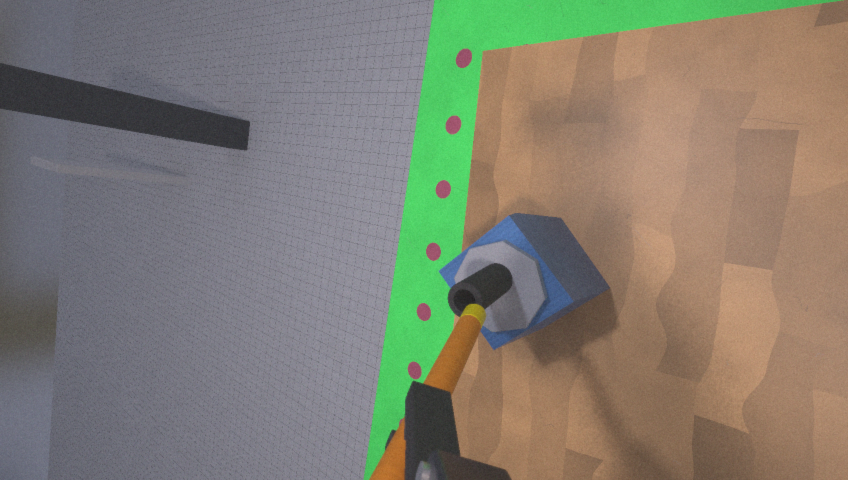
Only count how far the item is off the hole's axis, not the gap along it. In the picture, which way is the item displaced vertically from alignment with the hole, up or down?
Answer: Down
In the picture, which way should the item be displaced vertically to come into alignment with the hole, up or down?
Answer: Up
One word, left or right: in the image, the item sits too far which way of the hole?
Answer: right
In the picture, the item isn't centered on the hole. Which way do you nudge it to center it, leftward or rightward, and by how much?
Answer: Leftward, 9.2 mm
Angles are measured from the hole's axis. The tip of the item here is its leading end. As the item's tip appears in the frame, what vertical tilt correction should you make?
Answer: Tip tilted down
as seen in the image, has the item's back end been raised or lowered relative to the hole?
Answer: it's been lowered.
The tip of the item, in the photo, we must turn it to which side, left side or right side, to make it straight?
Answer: right
